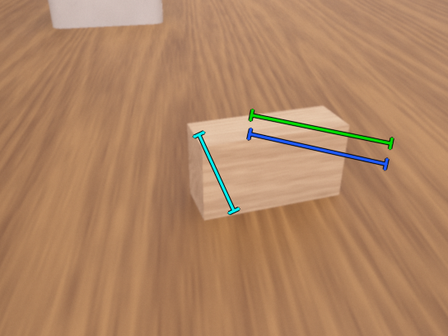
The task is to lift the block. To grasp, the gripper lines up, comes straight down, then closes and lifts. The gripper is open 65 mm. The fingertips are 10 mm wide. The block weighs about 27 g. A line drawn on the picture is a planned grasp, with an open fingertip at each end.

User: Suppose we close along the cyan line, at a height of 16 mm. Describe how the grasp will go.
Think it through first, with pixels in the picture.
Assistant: Open fingertips: (198, 134) and (233, 210)
Way in: clear.
The fingers overlap it by 17 mm from their tips.
Width at the pads: 21 mm
Once gripped, the pads press on it head-on.
Weight: about 27 g
Center of mass: (266, 160), 23 mm horizontally from the middle of where it's gripped
The pads can hold that.
Answer: It's held firmly, and lifts cleanly.
